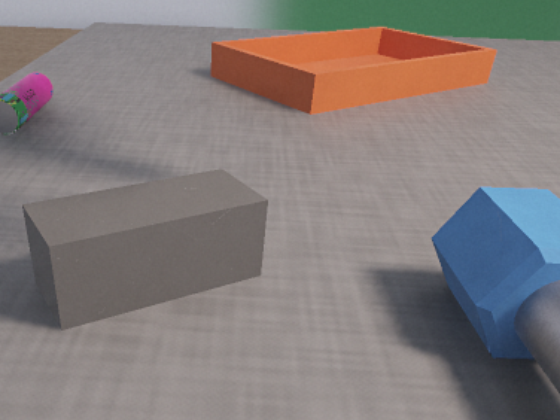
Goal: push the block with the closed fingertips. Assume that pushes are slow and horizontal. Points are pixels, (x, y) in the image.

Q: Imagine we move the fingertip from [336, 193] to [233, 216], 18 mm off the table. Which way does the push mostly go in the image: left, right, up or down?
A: left

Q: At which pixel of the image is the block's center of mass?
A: [149, 242]

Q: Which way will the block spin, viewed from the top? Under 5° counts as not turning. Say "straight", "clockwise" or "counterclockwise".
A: straight
